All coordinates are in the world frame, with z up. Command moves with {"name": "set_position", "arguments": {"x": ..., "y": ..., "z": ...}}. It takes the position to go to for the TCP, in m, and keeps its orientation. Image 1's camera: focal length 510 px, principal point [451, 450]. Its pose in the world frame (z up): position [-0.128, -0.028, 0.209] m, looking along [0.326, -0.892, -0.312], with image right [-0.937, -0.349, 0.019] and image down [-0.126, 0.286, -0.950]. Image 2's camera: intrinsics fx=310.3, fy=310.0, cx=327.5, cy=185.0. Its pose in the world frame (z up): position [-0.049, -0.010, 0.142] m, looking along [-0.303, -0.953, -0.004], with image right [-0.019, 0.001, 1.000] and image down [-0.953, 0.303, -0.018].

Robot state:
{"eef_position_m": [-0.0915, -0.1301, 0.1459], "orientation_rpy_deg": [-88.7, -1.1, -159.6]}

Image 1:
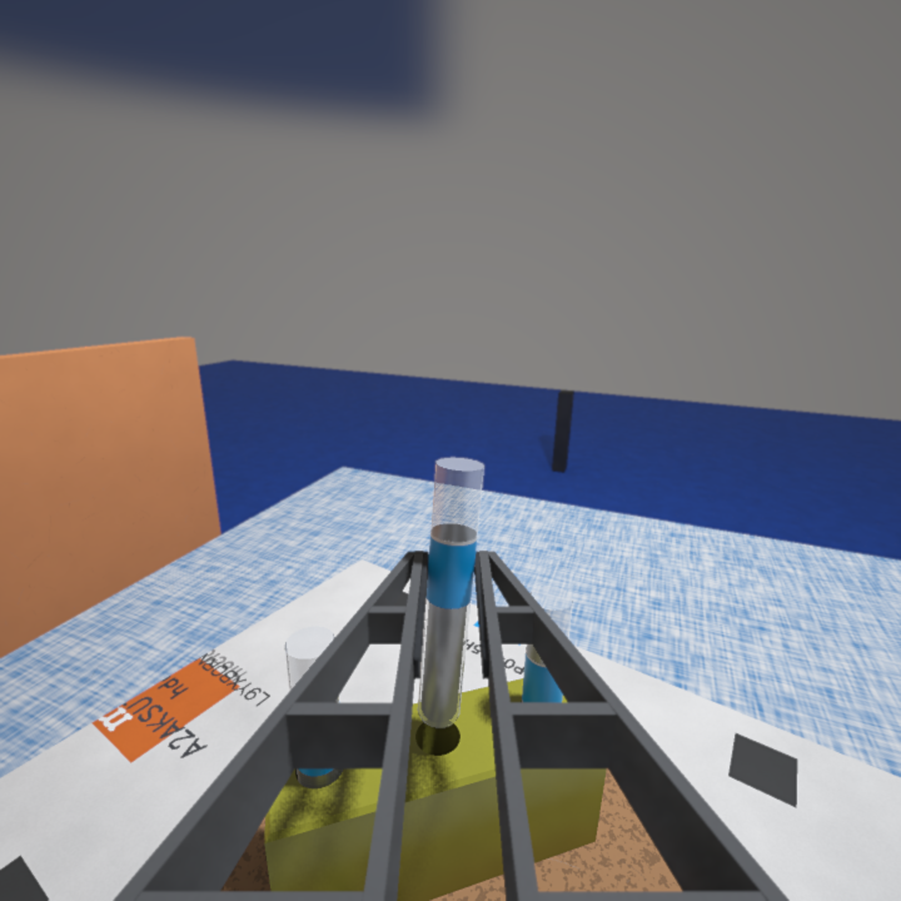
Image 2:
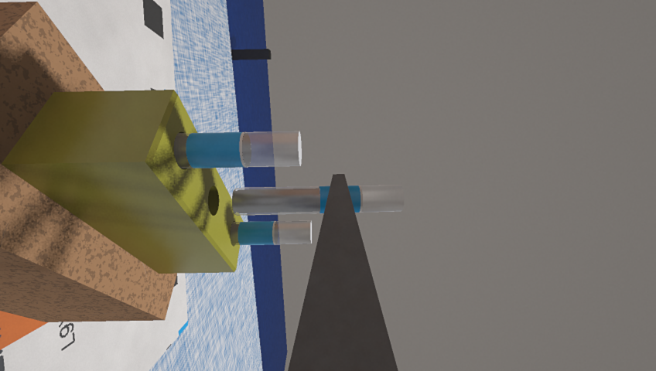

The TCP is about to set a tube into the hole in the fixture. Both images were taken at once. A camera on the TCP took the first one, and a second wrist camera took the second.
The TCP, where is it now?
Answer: [-0.0915, -0.1301, 0.1459]

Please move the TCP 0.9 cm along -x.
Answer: {"name": "set_position", "arguments": {"x": -0.1005, "y": -0.1301, "z": 0.1459}}

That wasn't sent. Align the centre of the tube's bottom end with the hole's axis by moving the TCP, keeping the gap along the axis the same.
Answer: {"name": "set_position", "arguments": {"x": -0.0912, "y": -0.1308, "z": 0.1459}}
